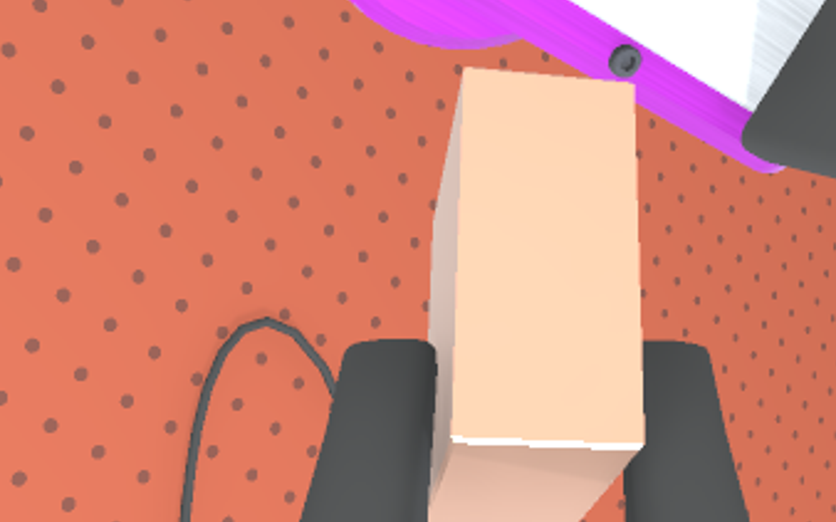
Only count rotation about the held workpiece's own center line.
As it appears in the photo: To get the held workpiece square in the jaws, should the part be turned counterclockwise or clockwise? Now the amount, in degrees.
counterclockwise, 8°
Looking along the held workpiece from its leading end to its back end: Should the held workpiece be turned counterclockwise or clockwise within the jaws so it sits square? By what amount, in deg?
clockwise, 8°
